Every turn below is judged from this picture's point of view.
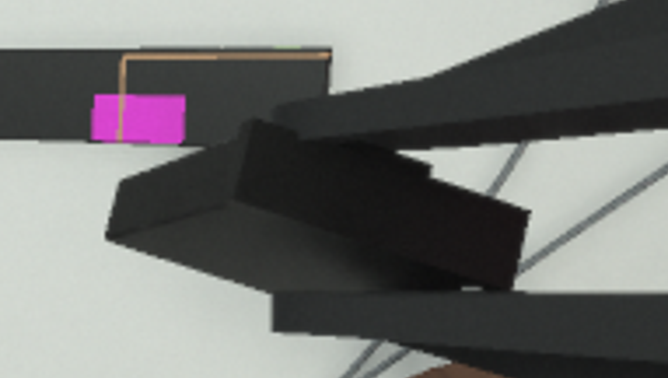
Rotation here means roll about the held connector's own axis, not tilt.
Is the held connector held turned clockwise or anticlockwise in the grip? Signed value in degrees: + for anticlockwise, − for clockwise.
-18.0
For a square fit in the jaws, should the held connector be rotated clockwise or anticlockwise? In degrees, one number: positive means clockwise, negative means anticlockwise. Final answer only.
-18.0
